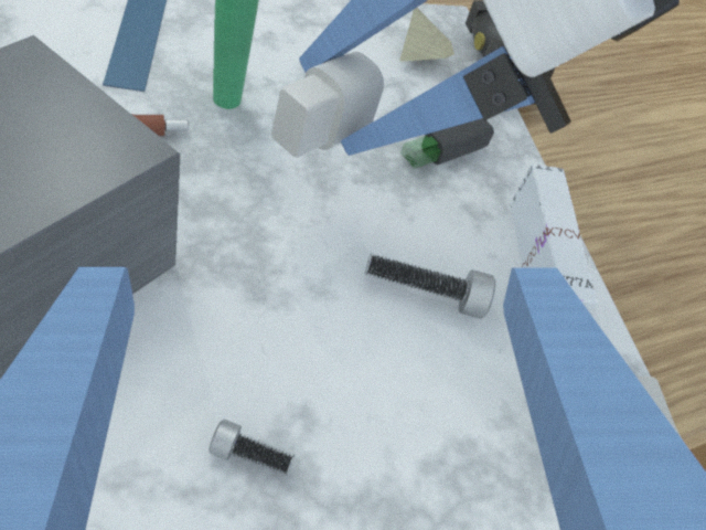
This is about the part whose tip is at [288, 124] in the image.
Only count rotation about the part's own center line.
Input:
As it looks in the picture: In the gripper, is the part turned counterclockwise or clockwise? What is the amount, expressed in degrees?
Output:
Counterclockwise, 31°
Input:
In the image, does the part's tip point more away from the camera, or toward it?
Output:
Toward
